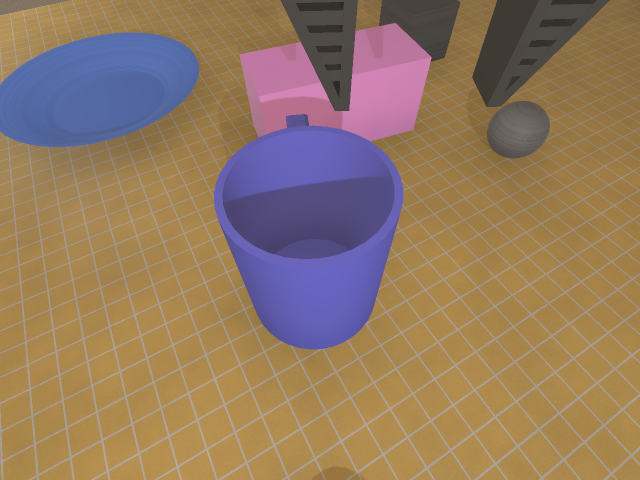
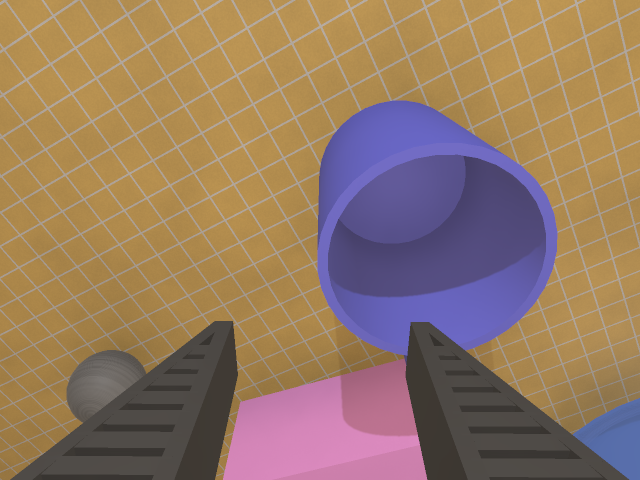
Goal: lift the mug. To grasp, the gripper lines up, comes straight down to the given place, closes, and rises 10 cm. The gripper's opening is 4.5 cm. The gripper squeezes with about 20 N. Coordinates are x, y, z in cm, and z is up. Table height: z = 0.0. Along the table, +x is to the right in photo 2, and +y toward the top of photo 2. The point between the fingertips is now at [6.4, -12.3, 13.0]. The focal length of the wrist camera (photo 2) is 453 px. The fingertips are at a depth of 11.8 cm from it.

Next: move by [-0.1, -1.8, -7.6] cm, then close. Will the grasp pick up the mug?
No
